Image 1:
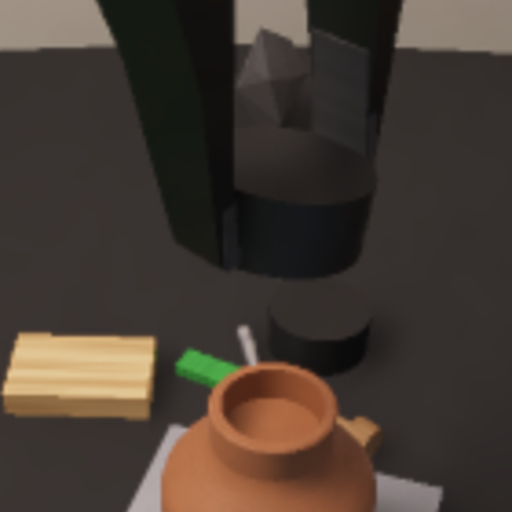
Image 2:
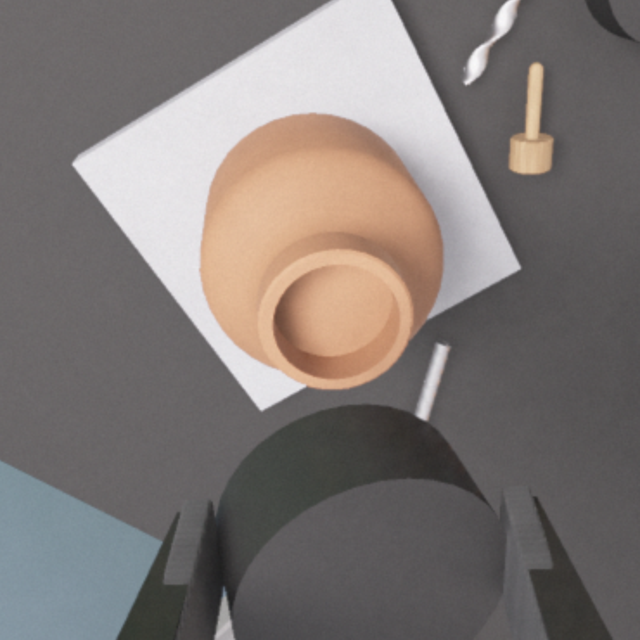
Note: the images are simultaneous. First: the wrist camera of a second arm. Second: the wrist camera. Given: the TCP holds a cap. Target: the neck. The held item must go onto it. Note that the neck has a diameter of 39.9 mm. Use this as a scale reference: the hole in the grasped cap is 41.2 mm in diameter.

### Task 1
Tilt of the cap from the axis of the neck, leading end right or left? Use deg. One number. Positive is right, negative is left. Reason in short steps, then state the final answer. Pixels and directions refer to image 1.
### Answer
Leading end at x=276, y=235
20 mm back along its center line: x=288, y=166
If it were straight, that would be at x=280, y=170
The difference has a component of 7.9 px right
At about 3.99 px/mm, that's 7.9 / 3.99 = 2.0 mm
Its back end leans asin(2.0 / 20) = 6° that way, so its leading end points left
So: -6
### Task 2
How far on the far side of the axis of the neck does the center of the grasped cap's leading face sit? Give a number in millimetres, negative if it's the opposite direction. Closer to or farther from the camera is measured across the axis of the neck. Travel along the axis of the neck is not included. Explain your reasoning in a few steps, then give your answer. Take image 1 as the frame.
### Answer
Image 1: leading end at x=276, y=235, neck at x=273, y=404
Image 2: leading end at x=342, y=511, neck at x=337, y=324
Let g be the gap along the axis, d the offset away from image 1's camera, and s the offset to the right in image 1
s ≈ -1.9 mm
In image 1 it looks 44.3 mm out along the axis: 0.72 g + 0.69 d = 44.3
In image 2 it looks 33.0 mm out along the axis: 0.46 g - 0.47 d + 0.75 s = 33.0
Solving: g = 68.0 mm, d = -6.7 mm
So: -6.7
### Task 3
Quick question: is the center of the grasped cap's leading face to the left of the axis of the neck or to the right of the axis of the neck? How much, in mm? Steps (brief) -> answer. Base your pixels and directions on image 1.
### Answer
Leading end at x=276, y=235, neck at x=273, y=404
Gap along the axis ≈ 67.7 mm
Pushed straight on, it lands at x=266, y=419
Its miss has a component of 6.1 px left
Scale that way ≈ 3.28 px/mm
Offset = 6.1 / 3.28 = 1.9 mm
So: left, 1.9 mm
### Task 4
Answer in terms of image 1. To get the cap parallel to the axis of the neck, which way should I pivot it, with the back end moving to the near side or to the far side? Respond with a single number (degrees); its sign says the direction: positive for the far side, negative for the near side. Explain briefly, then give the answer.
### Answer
Leading end at x=276, y=235
20 mm back along its center line: x=288, y=166
If it were straight, that would be at x=280, y=170
The difference has a component of 4.6 px to the far side
At about 2.04 px/mm, that's 4.6 / 2.04 = 2.3 mm
Its back end leans asin(2.3 / 20) = 7° that way, so its leading end points to the near side
So: -7
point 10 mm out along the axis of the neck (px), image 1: x=274, y=380
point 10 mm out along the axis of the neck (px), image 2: x=341, y=342
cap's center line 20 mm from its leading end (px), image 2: x=375, y=592
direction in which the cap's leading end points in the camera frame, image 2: [-0.28, -0.45, 0.85]
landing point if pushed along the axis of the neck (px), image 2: x=313, y=336
